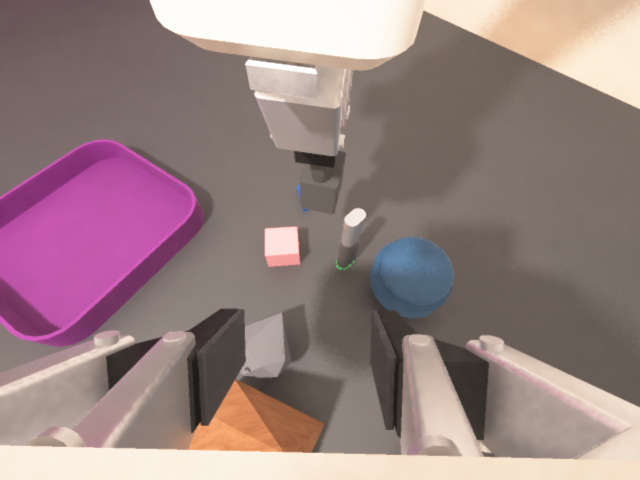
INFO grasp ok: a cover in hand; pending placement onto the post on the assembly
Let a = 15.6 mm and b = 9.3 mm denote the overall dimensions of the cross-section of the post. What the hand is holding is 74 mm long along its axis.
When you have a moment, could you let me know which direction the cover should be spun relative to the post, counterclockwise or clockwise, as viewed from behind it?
Clockwise

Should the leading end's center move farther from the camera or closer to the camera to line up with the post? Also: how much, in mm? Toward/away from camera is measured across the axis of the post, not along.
Closer, 6.3 mm

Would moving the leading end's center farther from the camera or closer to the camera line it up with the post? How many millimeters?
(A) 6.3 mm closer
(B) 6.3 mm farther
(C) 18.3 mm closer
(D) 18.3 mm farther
A

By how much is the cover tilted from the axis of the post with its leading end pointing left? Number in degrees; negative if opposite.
0

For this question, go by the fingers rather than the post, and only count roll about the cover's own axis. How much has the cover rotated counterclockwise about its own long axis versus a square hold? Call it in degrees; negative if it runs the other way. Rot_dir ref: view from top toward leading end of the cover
-4

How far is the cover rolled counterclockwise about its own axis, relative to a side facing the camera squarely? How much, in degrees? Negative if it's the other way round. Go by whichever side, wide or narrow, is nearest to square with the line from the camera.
-10
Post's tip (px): [355, 217]
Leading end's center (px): [321, 194]
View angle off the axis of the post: 35°
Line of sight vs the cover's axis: 38°
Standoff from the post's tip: 10.7 mm
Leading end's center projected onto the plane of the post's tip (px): [321, 204]
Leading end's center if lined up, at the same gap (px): [357, 207]
